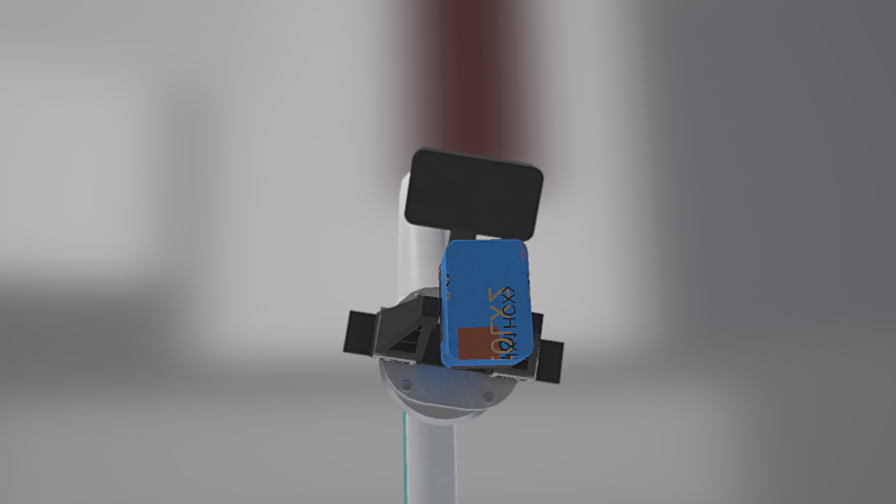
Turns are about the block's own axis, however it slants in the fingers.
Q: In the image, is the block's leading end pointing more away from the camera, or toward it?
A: toward
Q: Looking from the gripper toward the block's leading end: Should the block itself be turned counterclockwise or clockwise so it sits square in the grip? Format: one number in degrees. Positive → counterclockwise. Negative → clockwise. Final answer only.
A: 9.8
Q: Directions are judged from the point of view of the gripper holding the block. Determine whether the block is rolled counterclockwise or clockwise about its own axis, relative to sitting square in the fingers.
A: clockwise
